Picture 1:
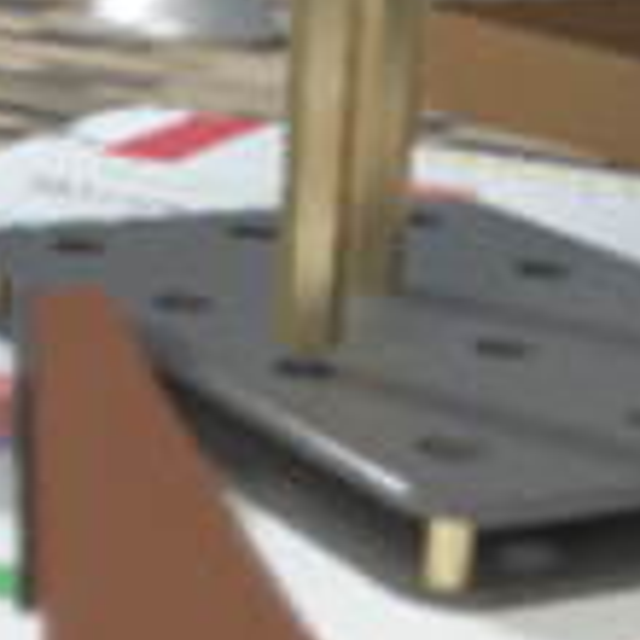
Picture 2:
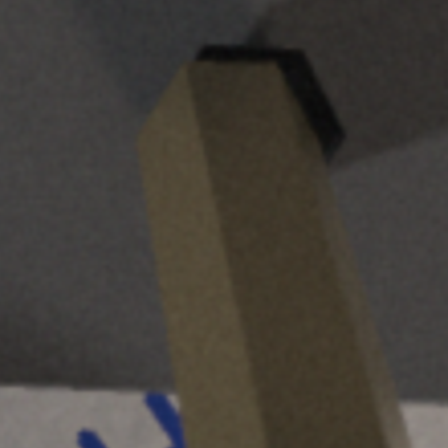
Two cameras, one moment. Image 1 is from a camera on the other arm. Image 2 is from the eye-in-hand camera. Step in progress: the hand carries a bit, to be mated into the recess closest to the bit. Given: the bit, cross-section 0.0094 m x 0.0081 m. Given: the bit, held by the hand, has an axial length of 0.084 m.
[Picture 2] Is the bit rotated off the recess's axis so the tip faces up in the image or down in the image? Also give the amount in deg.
4° up
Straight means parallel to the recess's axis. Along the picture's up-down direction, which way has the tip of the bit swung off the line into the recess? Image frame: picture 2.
Upward
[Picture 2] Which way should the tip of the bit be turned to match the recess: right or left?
Right
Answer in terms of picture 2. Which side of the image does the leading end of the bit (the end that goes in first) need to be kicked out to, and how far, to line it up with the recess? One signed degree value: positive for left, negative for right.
-3°
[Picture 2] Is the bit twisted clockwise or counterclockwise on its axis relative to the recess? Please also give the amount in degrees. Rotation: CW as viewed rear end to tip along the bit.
1° counterclockwise
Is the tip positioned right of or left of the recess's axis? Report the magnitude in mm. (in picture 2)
1.2 mm left
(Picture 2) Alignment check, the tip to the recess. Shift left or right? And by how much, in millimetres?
1.2 mm right
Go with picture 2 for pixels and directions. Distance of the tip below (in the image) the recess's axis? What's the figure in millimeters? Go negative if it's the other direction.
-0.5
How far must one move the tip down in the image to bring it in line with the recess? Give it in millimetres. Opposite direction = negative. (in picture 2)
0.5
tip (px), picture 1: (307,344)
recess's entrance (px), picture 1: (307,369)
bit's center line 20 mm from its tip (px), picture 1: (315,204)
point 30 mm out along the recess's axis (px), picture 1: (326,154)
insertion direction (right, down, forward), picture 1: [-0.04, 0.94, 0.33]
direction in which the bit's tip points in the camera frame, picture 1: [0.00, 0.92, 0.40]
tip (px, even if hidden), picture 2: (226,136)
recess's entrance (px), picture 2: (249,131)
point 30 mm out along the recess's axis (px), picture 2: (264,286)
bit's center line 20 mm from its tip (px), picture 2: (257,268)
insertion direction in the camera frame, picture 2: [-0.06, -0.39, 0.92]
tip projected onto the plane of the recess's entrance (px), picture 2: (225,122)
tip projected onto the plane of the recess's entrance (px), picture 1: (305,366)
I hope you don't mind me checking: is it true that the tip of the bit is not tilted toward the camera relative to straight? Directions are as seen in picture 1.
Yes
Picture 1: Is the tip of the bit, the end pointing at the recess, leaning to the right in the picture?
Yes
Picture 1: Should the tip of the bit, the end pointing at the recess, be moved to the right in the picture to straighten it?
No
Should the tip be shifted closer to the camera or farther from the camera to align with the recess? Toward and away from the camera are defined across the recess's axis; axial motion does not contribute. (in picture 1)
closer
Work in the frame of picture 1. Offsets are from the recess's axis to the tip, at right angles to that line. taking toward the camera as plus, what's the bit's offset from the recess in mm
-1.3 mm
